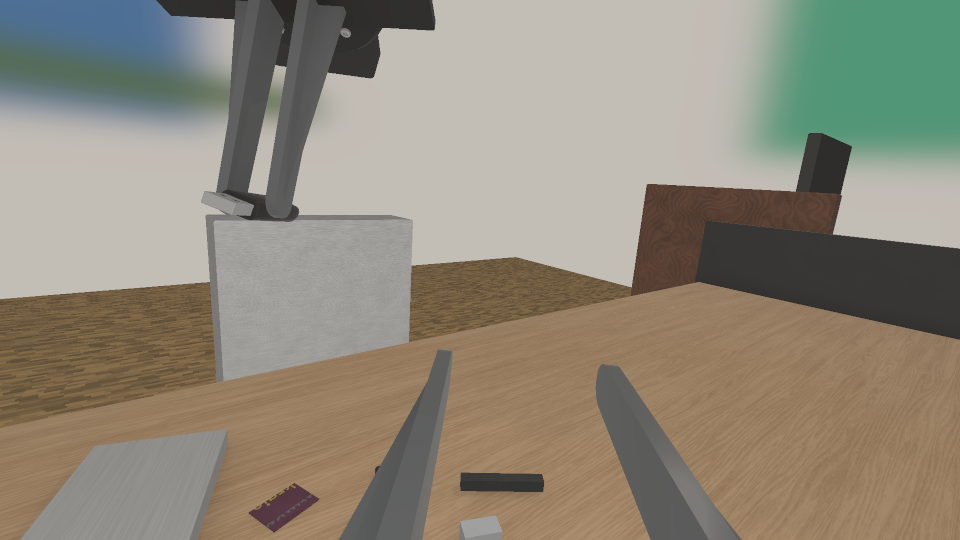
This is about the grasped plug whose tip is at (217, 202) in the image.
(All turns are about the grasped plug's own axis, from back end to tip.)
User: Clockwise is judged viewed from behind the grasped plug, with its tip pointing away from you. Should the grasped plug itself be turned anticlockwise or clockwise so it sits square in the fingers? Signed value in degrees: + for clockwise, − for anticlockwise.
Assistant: 18

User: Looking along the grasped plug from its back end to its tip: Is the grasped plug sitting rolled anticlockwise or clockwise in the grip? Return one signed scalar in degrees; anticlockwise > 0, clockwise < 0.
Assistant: 18
